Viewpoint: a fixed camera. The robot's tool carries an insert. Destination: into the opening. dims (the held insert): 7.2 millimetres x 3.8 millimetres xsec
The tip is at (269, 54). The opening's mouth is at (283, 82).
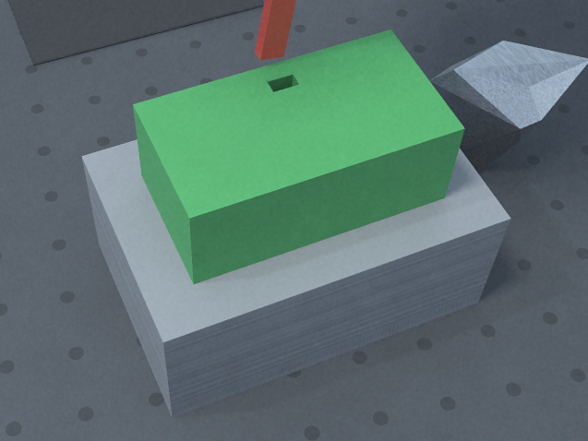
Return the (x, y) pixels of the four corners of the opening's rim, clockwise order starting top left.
(267, 80), (292, 73), (299, 83), (273, 91)
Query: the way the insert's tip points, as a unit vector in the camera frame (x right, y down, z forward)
[-0.16, 0.63, 0.76]
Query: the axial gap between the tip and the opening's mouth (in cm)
0.24
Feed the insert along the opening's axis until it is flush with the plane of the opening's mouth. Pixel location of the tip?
(269, 60)
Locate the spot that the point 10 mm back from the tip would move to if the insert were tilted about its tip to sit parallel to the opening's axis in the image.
(270, 25)
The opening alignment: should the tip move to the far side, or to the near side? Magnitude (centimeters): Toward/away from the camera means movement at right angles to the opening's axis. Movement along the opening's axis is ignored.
0.80 cm to the near side
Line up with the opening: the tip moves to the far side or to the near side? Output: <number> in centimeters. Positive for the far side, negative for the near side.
-0.80
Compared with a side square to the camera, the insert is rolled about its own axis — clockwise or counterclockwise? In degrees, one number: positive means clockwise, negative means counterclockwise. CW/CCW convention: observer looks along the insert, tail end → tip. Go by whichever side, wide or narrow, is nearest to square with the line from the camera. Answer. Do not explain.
-32
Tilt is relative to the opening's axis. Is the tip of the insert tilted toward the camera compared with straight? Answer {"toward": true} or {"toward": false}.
{"toward": true}
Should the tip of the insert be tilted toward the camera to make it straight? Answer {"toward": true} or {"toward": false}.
{"toward": false}
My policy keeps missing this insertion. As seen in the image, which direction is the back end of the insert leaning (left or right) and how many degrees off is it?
Right, 8 degrees
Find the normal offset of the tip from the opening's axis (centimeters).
0.91
